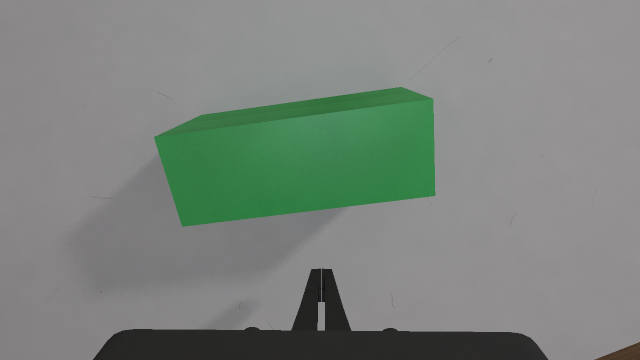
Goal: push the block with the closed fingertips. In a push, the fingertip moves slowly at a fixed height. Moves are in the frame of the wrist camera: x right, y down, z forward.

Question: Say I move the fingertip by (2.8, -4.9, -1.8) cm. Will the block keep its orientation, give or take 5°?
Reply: No
